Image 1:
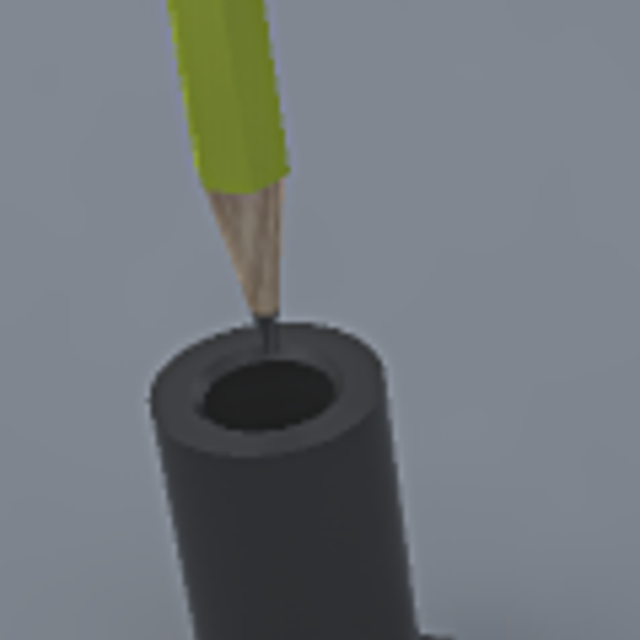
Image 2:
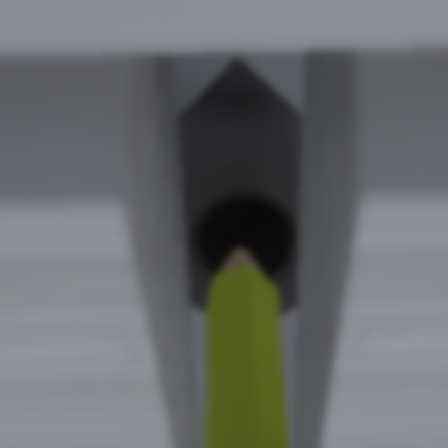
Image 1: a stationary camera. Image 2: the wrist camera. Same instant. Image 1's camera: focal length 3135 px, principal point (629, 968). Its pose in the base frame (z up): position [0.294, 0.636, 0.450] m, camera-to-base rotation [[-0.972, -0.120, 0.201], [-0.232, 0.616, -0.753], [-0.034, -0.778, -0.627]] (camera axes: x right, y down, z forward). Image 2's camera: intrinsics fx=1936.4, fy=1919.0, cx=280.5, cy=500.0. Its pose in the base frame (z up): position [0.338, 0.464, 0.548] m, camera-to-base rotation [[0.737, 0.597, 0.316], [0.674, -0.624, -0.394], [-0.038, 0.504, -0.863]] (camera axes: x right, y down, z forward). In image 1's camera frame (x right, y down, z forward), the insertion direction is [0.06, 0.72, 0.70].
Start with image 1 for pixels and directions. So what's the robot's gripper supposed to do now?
It's lined up and straight, so guide it straight in.
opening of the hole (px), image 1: (267, 387)
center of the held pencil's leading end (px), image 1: (271, 351)
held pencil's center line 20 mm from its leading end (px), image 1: (241, 166)
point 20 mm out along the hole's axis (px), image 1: (237, 205)
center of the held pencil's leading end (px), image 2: (240, 248)
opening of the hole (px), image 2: (245, 244)
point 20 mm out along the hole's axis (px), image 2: (246, 294)
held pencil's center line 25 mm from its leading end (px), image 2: (242, 314)
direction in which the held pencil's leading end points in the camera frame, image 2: [-0.03, -0.44, 0.90]
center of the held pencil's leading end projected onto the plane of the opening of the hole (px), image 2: (239, 238)
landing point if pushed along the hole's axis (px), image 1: (277, 388)
